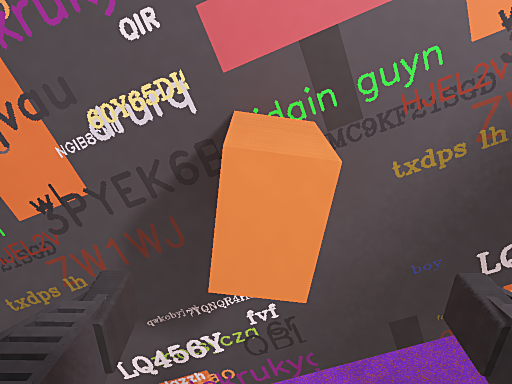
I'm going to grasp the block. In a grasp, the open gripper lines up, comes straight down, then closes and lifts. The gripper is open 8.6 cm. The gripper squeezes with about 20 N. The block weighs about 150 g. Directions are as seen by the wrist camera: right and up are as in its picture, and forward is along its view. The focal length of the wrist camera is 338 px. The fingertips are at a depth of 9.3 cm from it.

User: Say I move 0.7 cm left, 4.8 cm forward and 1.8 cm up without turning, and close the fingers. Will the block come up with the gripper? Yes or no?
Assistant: Yes

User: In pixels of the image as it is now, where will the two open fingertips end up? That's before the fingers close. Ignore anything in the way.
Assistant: [160, 215] and [365, 217]

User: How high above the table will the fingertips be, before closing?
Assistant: 5.0 cm

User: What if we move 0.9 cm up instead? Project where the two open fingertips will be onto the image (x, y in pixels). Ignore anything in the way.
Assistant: [136, 262] and [447, 264]

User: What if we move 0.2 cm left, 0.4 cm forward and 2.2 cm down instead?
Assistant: [134, 365] and [433, 367]

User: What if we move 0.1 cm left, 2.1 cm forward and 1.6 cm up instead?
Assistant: [156, 228] and [410, 230]
